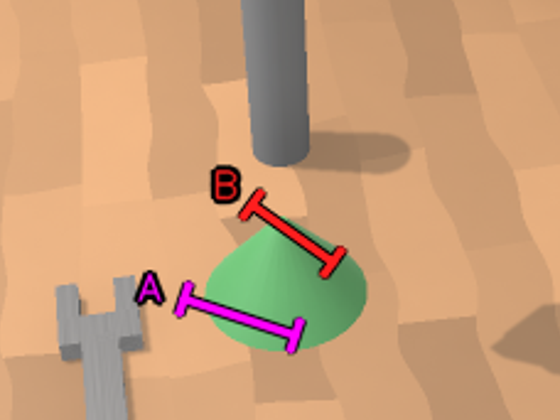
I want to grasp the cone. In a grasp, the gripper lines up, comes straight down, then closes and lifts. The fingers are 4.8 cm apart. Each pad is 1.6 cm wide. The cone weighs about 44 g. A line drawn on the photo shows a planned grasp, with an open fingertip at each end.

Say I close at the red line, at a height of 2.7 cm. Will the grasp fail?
Yes
